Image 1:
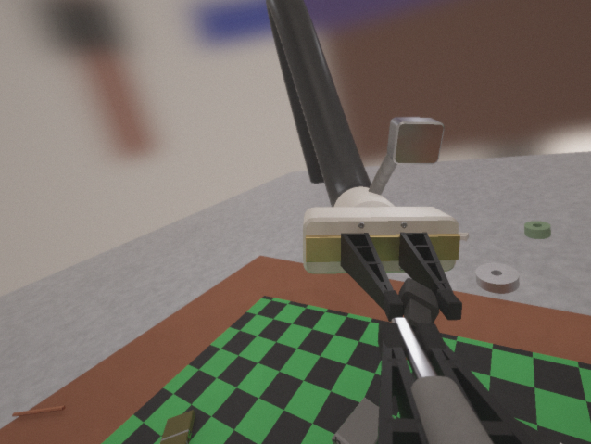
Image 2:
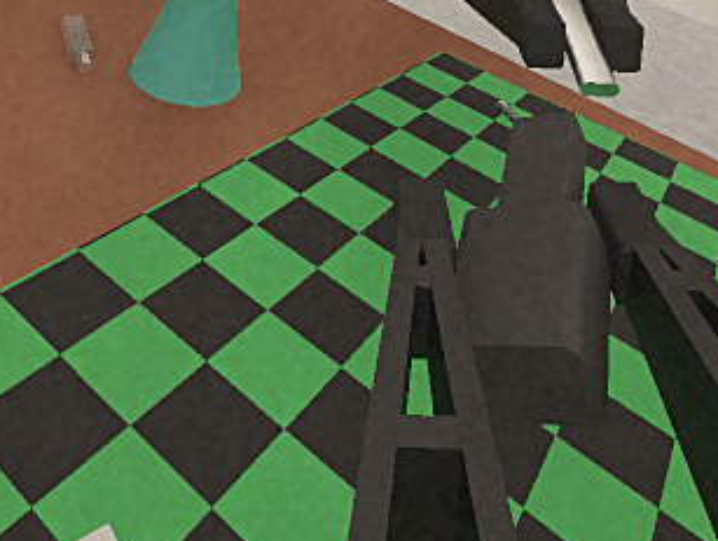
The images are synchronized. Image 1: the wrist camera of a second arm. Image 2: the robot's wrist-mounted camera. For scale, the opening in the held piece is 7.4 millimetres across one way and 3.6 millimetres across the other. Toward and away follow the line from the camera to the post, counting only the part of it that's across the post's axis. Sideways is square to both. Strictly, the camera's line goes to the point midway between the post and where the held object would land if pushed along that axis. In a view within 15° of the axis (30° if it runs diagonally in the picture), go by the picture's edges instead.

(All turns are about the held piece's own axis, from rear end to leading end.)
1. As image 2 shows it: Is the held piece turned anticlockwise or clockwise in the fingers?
Anticlockwise
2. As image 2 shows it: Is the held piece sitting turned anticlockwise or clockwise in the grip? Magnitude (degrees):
26.4° anticlockwise
